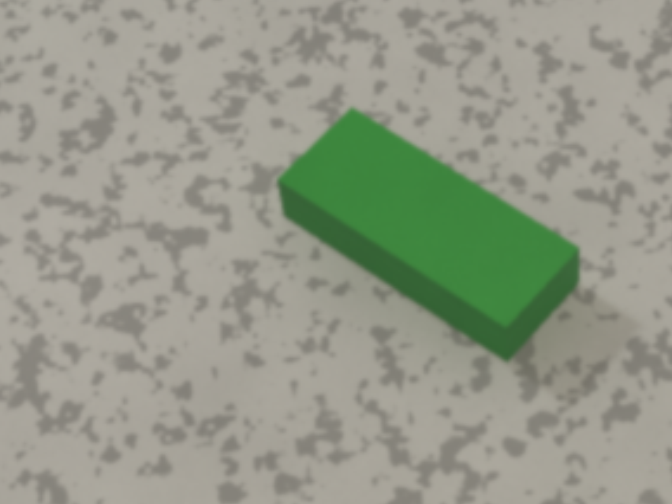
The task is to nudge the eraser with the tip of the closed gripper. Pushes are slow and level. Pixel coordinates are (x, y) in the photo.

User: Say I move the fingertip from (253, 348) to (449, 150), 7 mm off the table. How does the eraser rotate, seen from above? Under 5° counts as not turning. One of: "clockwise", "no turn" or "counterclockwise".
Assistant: clockwise
